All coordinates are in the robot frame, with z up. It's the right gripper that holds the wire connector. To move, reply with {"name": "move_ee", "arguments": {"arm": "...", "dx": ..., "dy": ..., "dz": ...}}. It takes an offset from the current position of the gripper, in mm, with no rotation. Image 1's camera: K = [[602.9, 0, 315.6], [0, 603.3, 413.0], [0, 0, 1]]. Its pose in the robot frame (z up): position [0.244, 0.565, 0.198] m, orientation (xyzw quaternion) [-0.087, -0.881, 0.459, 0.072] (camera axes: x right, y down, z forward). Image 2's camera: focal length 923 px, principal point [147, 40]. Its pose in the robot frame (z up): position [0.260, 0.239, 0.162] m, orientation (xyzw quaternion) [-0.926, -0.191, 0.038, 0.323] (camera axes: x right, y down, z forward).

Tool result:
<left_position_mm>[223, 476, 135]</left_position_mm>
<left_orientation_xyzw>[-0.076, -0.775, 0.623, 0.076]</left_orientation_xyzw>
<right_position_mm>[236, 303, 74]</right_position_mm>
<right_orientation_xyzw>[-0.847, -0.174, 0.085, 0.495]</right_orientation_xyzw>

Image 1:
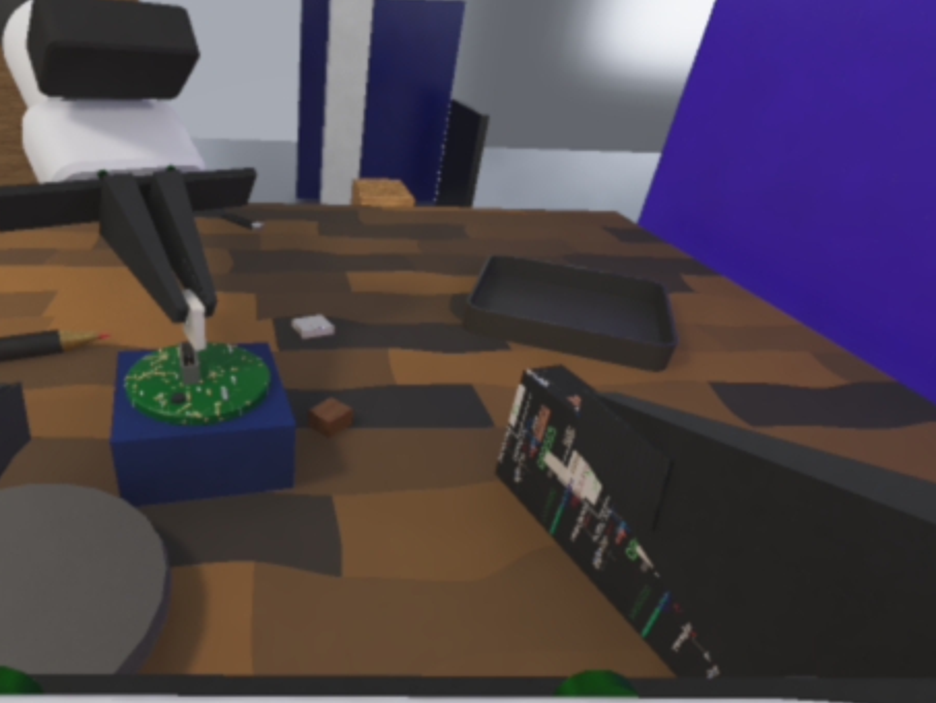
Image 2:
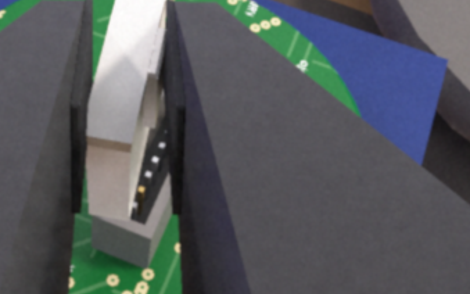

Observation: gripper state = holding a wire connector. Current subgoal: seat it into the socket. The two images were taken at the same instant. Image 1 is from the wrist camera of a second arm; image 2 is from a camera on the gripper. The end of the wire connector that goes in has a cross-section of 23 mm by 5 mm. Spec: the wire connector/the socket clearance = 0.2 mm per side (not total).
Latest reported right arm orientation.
[-0.847, -0.174, 0.085, 0.495]
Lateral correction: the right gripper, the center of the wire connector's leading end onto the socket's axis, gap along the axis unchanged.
{"name": "move_ee", "arguments": {"arm": "right", "dx": 3, "dy": 4, "dz": 0}}
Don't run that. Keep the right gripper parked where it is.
{"name": "move_ee", "arguments": {"arm": "right", "dx": 0, "dy": 0, "dz": 0}}
